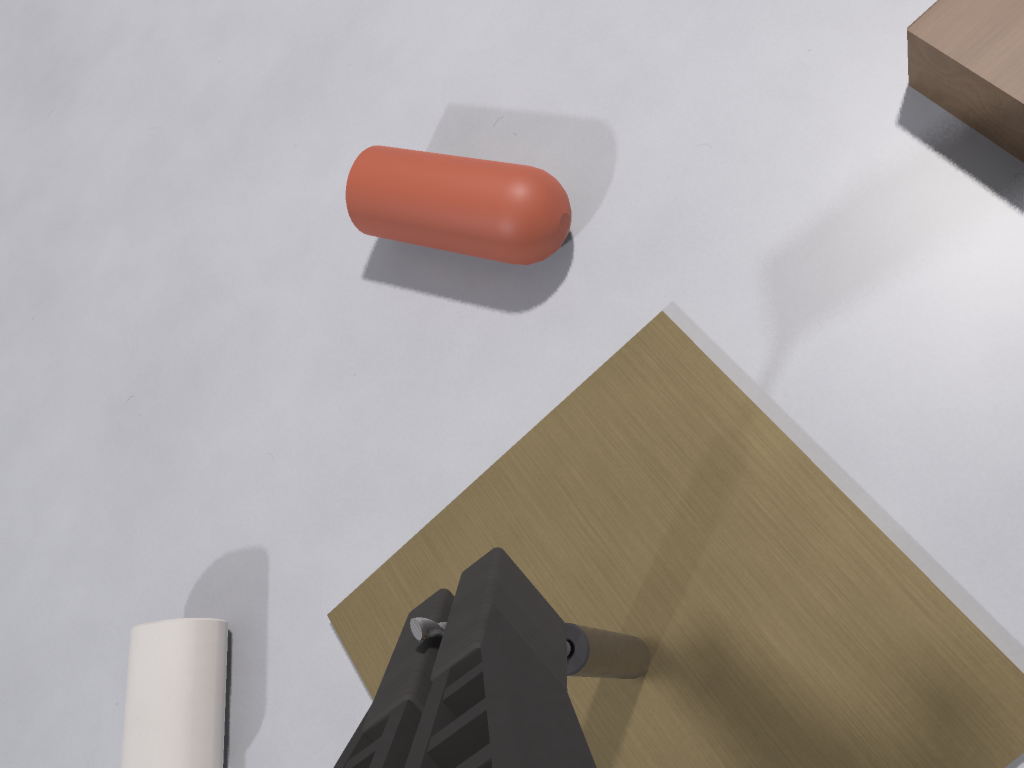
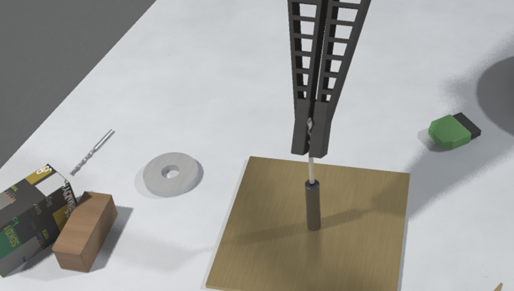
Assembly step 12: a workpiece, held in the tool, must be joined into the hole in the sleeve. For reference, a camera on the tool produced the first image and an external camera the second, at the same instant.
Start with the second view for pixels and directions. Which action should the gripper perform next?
It's lined up and straight, so slide it straight in.
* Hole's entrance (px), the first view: [564, 648]
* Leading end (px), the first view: [563, 648]
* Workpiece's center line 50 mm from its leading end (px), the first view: [433, 631]
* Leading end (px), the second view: [312, 182]
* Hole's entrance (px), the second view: [312, 183]
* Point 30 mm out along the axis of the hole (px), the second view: [310, 150]
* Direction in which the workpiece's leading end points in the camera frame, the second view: [0.08, 0.72, 0.68]
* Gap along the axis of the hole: 1 mm
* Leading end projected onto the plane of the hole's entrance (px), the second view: [312, 183]
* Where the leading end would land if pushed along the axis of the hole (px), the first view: [565, 648]
